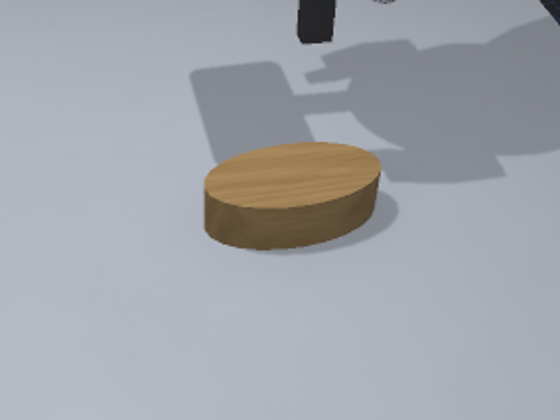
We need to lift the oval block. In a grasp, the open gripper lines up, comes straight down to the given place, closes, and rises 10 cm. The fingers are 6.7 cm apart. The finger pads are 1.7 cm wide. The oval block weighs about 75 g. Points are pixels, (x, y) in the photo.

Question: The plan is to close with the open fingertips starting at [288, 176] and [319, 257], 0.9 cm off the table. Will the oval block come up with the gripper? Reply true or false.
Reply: false
